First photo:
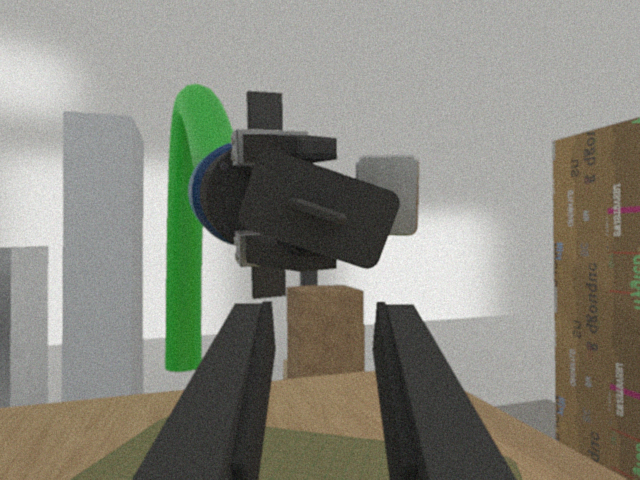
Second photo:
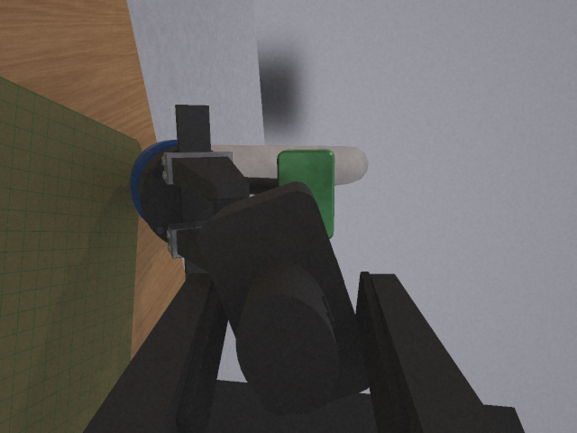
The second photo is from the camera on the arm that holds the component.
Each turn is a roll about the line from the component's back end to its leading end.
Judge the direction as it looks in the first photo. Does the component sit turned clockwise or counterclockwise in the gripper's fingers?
clockwise
